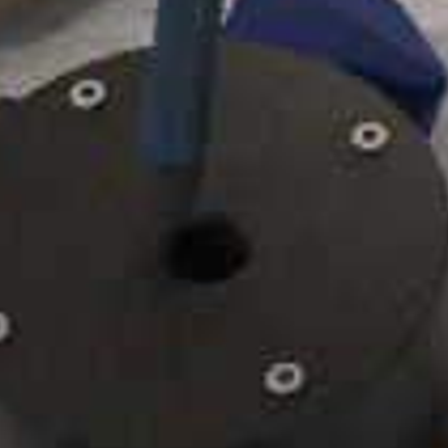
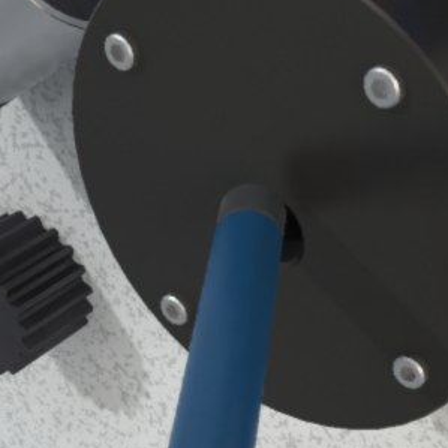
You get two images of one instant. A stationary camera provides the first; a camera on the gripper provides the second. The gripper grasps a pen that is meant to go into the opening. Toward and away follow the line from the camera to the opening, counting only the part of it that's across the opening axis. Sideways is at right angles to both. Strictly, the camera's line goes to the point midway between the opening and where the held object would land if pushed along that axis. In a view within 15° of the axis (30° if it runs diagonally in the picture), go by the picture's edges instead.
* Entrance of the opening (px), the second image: [266, 230]
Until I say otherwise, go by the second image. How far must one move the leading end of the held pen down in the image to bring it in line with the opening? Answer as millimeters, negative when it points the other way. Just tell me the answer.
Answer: 3.8
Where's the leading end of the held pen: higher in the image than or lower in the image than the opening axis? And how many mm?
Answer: Higher, 3.8 mm
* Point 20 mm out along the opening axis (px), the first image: [189, 162]
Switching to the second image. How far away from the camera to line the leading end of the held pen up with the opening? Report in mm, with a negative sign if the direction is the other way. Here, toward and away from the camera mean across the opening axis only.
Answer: 6.0
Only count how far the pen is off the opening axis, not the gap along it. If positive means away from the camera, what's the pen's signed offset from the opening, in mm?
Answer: -6.0 mm
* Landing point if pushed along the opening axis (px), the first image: [170, 227]
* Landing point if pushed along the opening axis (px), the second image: [273, 195]
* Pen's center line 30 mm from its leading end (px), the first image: [188, 20]
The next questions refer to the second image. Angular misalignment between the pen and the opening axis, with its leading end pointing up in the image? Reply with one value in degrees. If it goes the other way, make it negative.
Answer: 22
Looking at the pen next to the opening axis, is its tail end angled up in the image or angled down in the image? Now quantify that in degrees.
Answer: Down, 22°
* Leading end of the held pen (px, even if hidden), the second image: [253, 208]
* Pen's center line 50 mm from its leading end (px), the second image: [216, 425]
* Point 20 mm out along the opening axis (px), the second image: [184, 288]
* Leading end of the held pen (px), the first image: [166, 207]
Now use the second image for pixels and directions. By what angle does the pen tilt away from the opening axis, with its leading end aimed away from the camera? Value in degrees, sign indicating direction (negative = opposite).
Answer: 24
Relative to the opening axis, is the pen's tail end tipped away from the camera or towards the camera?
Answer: Towards
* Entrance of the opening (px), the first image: [206, 247]
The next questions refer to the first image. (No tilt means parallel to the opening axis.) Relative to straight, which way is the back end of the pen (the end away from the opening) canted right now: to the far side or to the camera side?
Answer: Far side
